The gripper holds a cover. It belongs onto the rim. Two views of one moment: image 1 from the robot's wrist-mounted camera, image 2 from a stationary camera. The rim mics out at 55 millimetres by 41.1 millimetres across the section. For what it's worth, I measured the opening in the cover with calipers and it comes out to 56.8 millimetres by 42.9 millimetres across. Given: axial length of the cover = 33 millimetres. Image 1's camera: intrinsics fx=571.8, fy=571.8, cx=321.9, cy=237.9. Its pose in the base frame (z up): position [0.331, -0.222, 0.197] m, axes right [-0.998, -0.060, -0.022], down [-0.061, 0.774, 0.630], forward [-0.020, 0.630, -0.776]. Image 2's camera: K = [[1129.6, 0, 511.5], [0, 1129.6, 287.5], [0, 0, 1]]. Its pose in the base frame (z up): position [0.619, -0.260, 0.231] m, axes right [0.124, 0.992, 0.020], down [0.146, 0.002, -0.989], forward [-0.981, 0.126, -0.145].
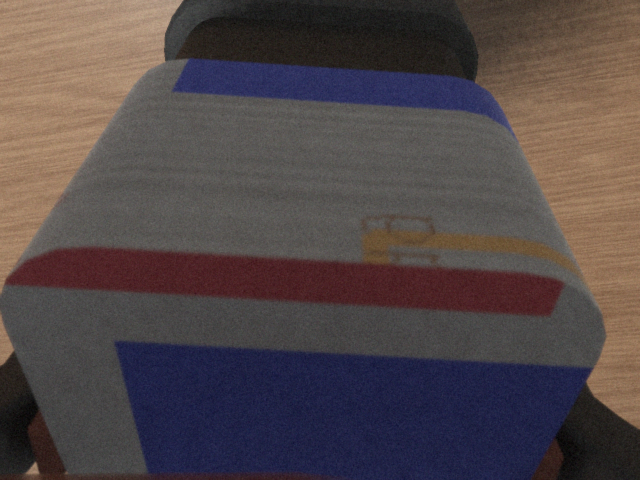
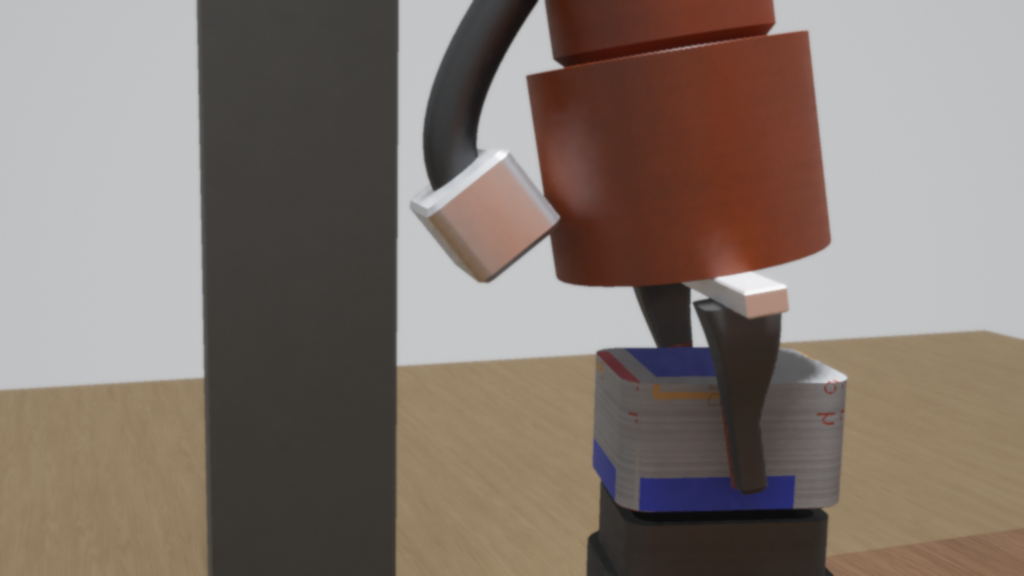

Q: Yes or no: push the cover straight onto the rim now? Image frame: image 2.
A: Yes. It's lined up and straight, so slide it straight on.

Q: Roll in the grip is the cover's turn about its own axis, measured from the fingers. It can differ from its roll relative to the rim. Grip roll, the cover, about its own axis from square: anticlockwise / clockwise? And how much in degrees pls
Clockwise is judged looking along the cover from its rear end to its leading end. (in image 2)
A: 0°
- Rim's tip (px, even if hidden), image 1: x=310, y=245
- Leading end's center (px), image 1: x=309, y=264
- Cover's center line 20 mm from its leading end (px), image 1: x=302, y=377
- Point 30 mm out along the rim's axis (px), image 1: x=299, y=419
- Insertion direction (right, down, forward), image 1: [0.02, -0.63, 0.78]
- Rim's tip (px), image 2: x=709, y=497
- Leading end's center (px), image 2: x=710, y=482
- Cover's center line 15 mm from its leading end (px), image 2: x=713, y=428
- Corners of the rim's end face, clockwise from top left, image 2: x=596, y=476, x=779, y=472, x=836, y=521, x=628, y=526
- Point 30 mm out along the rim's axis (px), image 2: x=714, y=390
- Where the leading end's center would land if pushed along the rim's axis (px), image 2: x=709, y=497
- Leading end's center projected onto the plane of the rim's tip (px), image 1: x=310, y=245

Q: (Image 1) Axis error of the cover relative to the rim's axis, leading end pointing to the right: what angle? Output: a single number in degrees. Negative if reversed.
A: 0
